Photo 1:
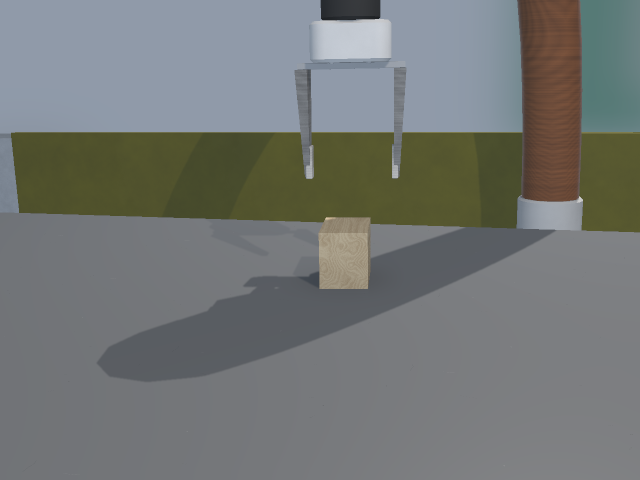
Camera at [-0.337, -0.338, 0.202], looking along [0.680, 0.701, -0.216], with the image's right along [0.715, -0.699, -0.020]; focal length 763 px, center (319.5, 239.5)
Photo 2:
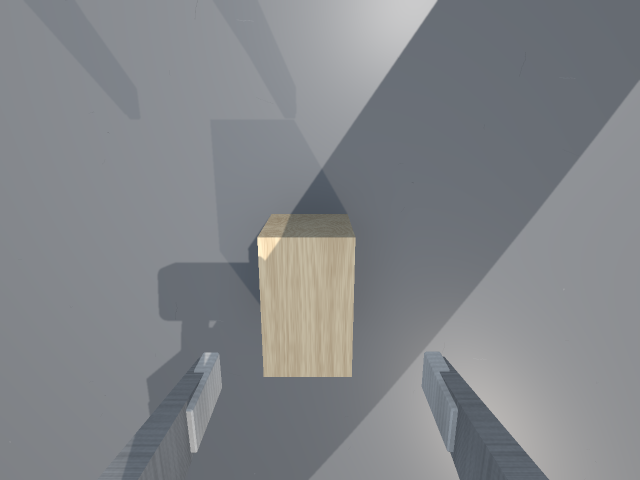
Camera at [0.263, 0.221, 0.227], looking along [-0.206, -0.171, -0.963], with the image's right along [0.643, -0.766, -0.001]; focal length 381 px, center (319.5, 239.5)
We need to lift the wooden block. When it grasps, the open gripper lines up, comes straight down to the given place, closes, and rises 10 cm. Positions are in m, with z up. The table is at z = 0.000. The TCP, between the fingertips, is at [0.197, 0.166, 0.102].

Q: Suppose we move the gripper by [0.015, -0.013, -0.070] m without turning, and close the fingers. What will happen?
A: A finger hits the wooden block on the way in.

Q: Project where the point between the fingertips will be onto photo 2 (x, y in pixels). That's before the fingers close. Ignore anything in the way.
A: [356, 289]

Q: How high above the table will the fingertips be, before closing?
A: 0.031 m
